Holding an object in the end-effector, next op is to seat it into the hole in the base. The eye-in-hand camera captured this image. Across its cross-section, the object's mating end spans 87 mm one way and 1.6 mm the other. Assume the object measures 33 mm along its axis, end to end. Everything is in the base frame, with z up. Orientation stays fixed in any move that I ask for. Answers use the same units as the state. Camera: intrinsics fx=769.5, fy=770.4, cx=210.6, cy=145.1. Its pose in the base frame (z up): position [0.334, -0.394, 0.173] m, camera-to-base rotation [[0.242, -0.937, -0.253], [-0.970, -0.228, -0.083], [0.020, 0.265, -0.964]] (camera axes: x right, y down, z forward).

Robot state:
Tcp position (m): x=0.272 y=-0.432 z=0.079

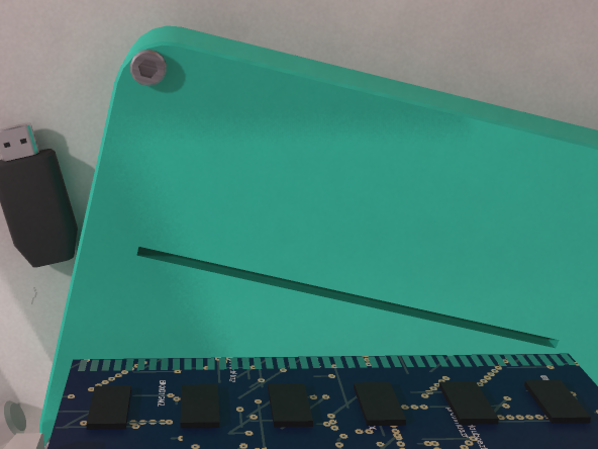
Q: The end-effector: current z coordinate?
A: 0.079 m
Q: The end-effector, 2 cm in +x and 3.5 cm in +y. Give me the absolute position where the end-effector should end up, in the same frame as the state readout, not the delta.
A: x=0.292 y=-0.397 z=0.079
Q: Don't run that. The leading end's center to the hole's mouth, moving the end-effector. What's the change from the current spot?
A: x=0.004 y=-0.008 z=-0.019
